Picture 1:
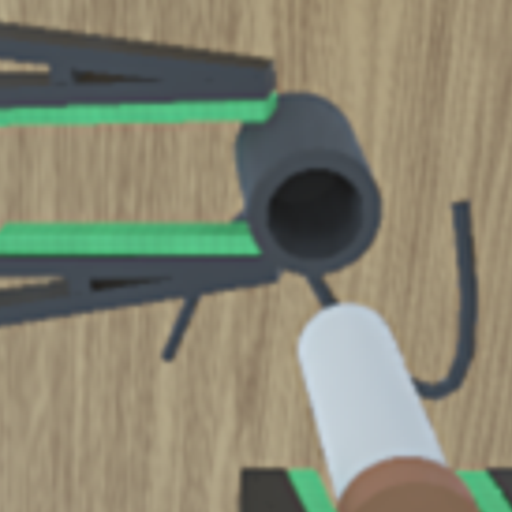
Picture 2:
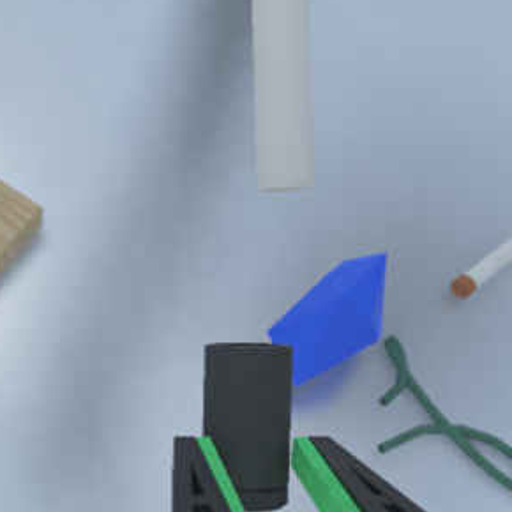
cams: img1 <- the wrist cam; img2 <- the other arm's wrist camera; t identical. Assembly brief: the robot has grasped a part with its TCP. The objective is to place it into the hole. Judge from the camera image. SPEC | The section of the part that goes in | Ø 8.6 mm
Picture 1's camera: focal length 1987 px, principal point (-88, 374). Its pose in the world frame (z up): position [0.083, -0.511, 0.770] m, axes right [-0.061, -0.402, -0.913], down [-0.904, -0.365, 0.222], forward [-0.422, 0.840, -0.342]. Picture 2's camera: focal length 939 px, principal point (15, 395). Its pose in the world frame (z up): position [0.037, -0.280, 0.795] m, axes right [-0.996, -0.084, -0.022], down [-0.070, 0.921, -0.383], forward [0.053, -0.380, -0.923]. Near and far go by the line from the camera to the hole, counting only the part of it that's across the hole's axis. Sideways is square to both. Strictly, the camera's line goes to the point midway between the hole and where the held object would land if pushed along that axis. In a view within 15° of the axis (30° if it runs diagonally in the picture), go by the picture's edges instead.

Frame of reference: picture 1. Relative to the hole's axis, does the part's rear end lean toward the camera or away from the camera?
Toward
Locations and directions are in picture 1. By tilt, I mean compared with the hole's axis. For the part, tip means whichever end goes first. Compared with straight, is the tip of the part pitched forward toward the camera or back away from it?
The tip is pitched back away from the camera.
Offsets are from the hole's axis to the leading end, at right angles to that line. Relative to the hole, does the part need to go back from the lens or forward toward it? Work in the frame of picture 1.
Forward toward the lens, 5.2 mm.
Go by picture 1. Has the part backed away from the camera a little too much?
Yes
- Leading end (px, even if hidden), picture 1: (344, 345)
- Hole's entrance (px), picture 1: (315, 214)
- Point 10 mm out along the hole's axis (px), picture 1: (324, 244)
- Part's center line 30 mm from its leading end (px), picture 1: (383, 459)
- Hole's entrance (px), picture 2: (248, 344)
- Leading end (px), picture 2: (285, 189)
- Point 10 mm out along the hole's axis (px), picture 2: (250, 281)
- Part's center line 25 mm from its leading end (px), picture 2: (281, 25)
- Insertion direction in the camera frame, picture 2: [0.00, 0.99, 0.11]
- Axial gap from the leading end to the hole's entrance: 24.5 mm
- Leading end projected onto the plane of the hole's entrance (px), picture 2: (280, 344)
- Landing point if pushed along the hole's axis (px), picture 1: (319, 262)
